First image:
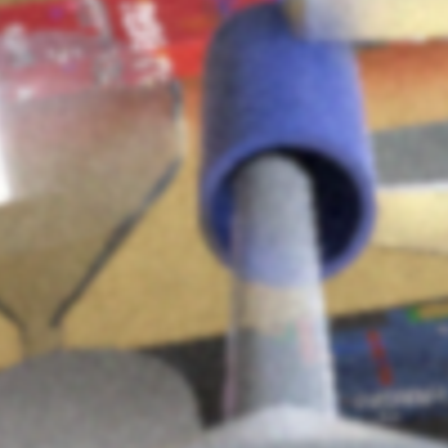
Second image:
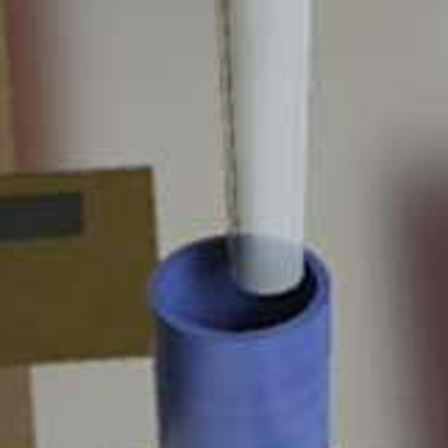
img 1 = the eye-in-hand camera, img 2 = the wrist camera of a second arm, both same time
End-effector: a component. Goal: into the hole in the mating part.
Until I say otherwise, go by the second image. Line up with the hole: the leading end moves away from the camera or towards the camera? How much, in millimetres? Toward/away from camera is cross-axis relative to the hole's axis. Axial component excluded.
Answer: towards, 1.6 mm
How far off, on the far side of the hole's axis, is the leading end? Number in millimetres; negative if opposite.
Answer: +1.6
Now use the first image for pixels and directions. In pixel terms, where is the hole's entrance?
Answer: (287, 211)
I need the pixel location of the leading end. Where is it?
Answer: (271, 190)
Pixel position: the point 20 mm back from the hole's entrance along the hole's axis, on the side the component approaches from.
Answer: (294, 326)
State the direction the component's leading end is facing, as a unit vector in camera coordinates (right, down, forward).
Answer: [-0.07, -0.39, 0.92]
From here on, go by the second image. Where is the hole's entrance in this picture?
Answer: (240, 283)
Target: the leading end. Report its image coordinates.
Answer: (265, 272)
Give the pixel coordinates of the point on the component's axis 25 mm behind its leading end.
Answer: (263, 44)
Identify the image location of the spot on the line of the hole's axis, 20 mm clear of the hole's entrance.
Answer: (235, 102)
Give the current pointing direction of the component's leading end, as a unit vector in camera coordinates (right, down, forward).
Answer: [0.01, 0.93, 0.38]
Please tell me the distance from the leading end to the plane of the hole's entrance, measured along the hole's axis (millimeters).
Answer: 0.1 mm
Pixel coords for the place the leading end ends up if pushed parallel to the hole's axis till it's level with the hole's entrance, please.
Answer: (265, 273)
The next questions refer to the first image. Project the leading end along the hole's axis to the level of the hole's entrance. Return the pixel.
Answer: (271, 189)
